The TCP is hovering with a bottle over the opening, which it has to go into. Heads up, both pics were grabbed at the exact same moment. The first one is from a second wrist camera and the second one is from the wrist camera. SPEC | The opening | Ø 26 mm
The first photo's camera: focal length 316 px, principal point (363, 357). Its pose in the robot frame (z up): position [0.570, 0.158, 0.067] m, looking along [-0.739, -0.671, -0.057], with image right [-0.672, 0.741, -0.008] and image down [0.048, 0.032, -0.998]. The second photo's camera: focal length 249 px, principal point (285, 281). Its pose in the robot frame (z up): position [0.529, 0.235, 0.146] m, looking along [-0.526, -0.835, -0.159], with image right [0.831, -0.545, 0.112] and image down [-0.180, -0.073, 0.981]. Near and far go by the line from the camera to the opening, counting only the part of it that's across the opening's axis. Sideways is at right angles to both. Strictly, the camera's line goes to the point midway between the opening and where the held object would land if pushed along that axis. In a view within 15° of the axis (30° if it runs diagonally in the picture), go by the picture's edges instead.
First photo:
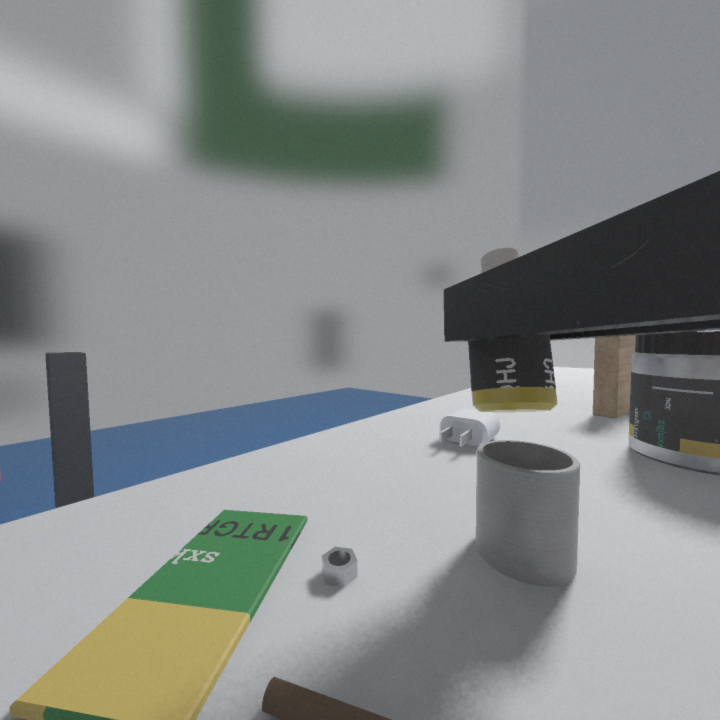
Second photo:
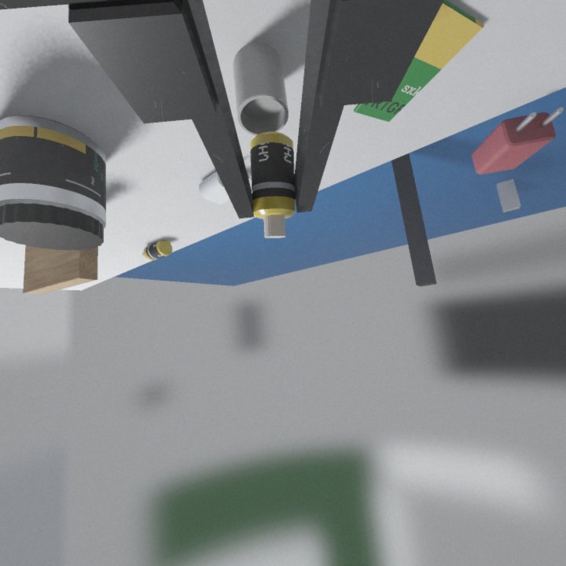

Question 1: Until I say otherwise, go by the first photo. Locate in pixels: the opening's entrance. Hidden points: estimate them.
(525, 454)
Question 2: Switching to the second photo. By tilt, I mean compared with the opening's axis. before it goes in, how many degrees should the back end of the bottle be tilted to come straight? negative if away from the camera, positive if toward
+14°
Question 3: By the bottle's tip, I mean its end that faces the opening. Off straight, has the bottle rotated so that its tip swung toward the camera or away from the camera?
Toward the camera
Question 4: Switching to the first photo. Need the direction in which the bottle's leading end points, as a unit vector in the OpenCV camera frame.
[0.00, 0.98, -0.21]
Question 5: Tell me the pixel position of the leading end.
(513, 411)
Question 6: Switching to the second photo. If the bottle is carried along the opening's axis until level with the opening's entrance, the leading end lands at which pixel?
(269, 119)
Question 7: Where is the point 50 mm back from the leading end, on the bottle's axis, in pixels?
(274, 229)
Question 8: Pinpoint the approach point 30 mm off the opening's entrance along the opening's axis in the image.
(268, 165)
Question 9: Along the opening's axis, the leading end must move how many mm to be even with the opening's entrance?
13.9 mm
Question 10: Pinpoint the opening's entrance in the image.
(263, 117)
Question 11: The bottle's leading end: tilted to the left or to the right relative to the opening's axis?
right
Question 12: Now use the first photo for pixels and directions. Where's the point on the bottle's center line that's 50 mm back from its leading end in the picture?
(500, 268)
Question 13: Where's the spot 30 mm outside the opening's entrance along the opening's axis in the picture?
(527, 361)
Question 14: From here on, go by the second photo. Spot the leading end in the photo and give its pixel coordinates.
(271, 140)
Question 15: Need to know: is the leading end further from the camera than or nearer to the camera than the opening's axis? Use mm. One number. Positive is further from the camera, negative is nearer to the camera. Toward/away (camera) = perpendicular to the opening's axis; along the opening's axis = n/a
+1.7
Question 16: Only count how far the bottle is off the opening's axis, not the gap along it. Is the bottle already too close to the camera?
No
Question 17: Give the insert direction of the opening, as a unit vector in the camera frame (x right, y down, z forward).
[-0.11, -0.98, 0.16]
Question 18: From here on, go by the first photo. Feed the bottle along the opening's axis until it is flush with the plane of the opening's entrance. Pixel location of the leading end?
(512, 453)
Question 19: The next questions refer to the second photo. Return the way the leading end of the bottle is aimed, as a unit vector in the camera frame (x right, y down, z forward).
[-0.03, -1.00, -0.09]
